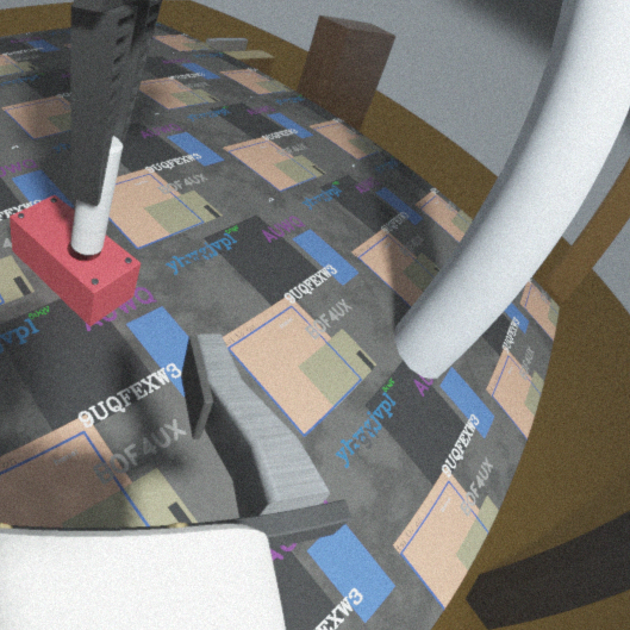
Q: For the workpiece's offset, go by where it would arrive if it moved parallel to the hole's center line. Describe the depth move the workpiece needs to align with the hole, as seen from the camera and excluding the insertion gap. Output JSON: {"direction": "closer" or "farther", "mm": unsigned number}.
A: {"direction": "farther", "mm": 4.0}

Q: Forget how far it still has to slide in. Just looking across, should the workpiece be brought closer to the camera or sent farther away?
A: farther away

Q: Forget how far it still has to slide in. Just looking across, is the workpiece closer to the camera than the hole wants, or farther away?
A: closer

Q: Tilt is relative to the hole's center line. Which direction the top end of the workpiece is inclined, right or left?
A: It is inclined to the right.

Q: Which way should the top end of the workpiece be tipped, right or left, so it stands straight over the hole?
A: It should be tipped left.

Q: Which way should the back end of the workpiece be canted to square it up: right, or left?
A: It should be canted left.

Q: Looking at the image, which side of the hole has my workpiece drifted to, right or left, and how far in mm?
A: Right, 1.3 mm
